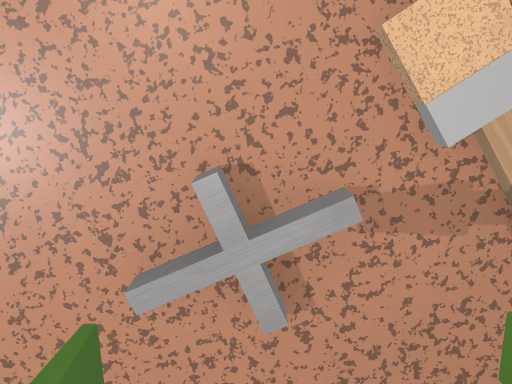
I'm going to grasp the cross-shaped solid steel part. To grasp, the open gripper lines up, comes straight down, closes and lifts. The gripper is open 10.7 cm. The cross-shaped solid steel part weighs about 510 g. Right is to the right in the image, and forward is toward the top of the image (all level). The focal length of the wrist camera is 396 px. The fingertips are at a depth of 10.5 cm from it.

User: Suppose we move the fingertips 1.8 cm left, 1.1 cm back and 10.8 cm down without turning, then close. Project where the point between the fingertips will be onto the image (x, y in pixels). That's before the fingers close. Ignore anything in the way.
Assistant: (241, 247)

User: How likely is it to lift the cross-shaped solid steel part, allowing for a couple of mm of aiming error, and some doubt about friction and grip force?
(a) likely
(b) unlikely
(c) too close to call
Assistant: c

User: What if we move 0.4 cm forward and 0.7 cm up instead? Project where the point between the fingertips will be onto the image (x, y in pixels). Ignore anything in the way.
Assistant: (308, 357)

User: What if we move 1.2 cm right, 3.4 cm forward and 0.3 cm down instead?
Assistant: (351, 228)

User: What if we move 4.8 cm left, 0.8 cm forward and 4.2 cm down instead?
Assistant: (155, 263)

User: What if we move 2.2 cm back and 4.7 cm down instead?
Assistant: (285, 330)

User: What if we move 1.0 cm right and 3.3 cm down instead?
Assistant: (319, 294)

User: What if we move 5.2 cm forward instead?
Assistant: (309, 160)
